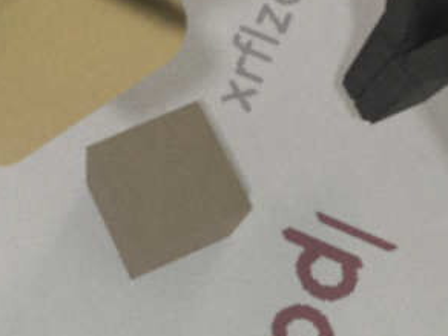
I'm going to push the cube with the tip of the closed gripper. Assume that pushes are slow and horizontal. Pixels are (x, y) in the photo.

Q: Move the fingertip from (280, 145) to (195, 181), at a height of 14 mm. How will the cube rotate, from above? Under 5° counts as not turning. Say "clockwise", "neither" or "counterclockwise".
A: neither
